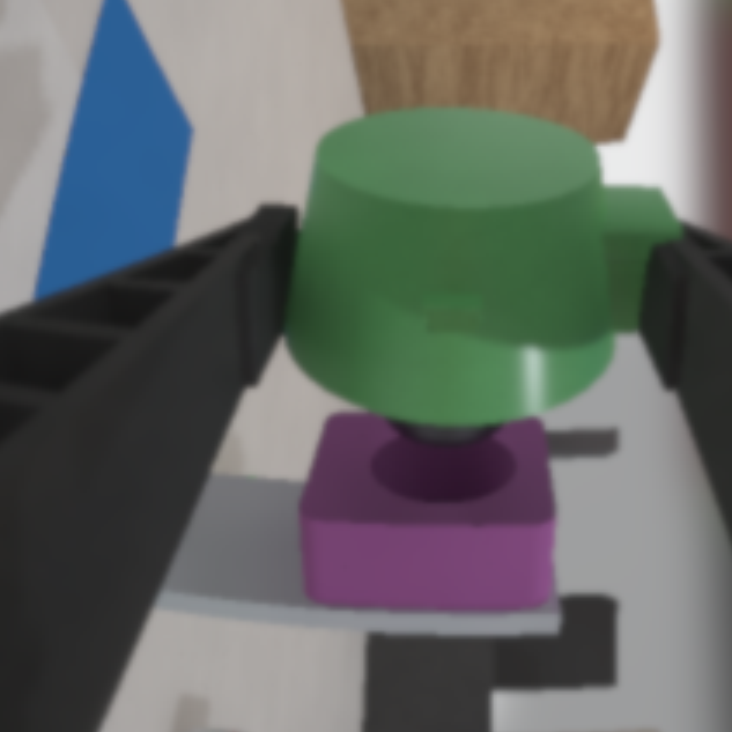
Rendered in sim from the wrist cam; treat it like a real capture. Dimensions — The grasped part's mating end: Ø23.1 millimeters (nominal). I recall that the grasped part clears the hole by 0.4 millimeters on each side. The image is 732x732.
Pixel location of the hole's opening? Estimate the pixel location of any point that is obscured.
[443, 463]

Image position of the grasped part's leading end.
[445, 410]

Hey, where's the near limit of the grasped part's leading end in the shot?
[444, 447]

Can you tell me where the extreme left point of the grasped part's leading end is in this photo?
[383, 407]

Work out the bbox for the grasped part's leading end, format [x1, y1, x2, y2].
[383, 376, 507, 447]

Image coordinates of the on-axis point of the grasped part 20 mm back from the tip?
[451, 301]

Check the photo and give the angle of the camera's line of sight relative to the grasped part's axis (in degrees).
54

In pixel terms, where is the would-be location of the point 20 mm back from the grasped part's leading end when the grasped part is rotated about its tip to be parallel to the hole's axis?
[446, 294]

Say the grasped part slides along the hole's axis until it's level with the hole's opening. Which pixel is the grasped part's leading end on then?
[444, 476]

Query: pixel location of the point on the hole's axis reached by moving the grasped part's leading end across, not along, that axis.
[444, 398]

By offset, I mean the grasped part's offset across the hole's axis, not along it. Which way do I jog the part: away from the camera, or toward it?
away

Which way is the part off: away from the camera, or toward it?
toward

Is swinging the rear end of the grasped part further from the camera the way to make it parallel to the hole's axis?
Yes

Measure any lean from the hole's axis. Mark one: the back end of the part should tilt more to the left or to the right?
left

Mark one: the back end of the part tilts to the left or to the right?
right
